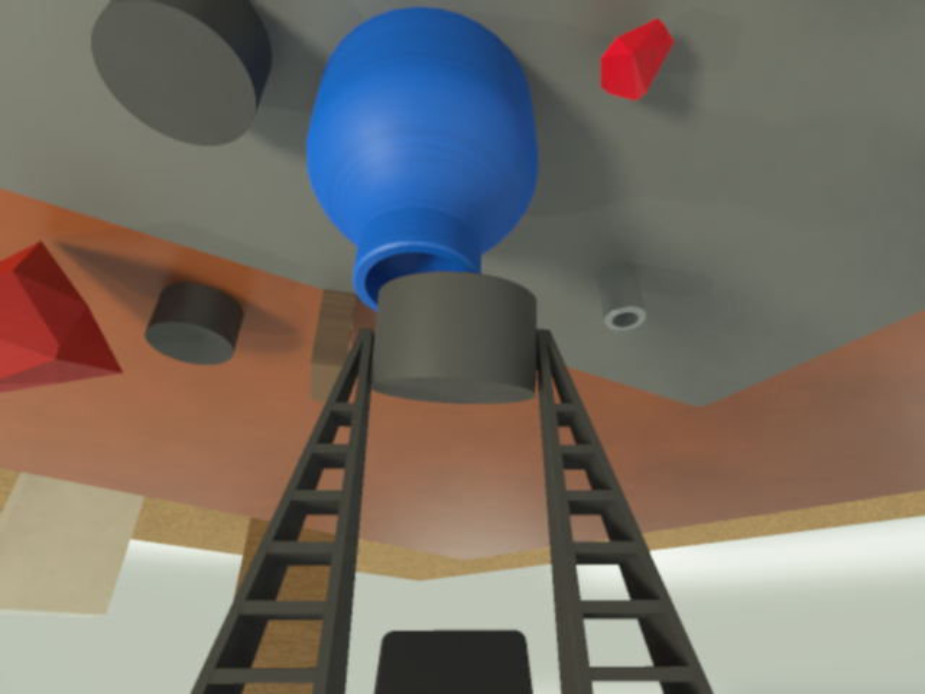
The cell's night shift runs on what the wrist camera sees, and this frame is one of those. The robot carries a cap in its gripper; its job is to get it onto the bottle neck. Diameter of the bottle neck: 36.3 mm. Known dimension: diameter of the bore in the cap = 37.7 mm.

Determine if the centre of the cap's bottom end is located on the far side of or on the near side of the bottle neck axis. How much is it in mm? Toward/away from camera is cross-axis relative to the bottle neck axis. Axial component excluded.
Near side, 3.9 mm
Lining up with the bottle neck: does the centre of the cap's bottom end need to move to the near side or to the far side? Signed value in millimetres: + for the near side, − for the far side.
-3.9
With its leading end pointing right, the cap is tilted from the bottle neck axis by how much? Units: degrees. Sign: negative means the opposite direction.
2
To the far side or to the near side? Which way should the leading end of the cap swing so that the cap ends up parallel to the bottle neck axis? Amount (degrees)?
Far side, 18 degrees
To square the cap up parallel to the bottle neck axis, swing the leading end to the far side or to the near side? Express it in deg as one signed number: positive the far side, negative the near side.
18
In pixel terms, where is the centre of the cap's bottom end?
(457, 301)
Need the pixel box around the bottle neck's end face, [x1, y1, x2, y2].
[355, 245, 478, 323]
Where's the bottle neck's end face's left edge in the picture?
(355, 286)
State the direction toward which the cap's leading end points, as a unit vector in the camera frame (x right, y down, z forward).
[0.05, -0.97, 0.24]
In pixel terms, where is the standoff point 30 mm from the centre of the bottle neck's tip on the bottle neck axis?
(412, 382)
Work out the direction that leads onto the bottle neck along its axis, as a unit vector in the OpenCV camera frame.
[0.00, -0.85, 0.53]
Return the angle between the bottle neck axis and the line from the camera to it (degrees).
52 degrees
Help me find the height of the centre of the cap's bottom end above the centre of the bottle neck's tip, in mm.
7.1 mm
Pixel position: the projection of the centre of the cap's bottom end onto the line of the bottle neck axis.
(416, 308)
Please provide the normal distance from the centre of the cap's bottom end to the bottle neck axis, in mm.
11.8 mm
